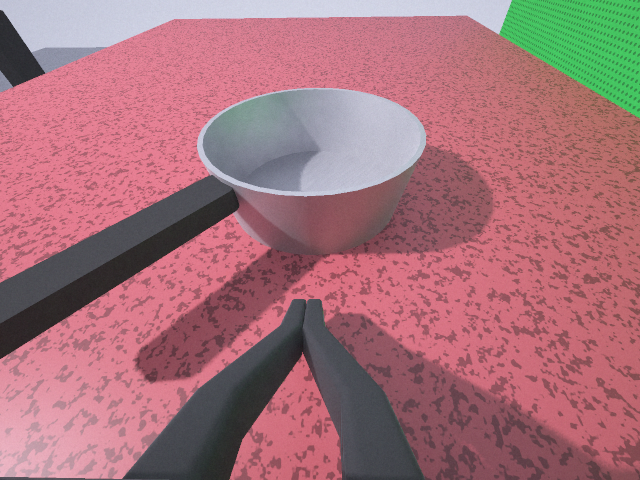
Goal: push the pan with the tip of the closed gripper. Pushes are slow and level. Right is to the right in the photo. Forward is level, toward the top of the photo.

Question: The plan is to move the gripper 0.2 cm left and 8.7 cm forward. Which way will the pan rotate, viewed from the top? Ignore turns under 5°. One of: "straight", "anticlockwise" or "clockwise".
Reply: straight

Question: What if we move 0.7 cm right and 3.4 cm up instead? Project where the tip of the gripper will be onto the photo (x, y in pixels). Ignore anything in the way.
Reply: (320, 274)
